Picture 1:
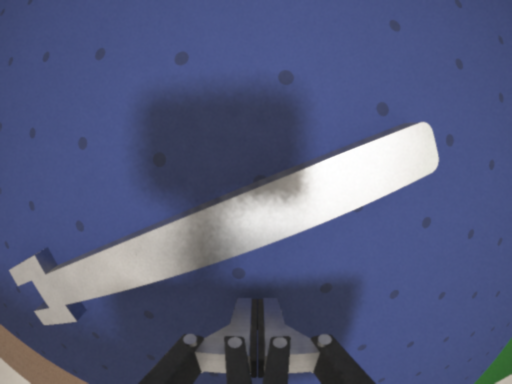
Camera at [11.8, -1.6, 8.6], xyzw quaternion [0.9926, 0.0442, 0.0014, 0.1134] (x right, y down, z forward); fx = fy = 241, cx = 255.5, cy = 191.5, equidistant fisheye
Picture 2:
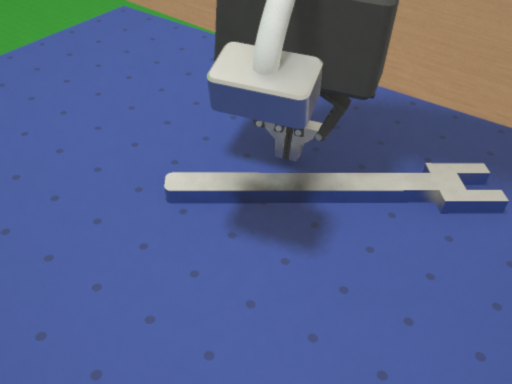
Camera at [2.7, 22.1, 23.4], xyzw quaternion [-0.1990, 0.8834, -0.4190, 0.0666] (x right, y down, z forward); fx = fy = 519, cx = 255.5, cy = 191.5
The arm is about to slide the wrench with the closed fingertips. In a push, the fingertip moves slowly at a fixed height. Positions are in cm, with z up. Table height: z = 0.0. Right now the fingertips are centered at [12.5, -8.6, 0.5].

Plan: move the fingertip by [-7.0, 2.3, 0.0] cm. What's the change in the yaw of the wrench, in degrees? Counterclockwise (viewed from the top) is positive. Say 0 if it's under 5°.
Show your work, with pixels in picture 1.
The push goes from [257, 309] to [102, 241].
In picture 1, it goes mostly left.
The center of mass is at [134, 259].
The push's line passes through the center of mass.
Pushing left, through the center of mass, slides it with almost no turn.
Answer: 0
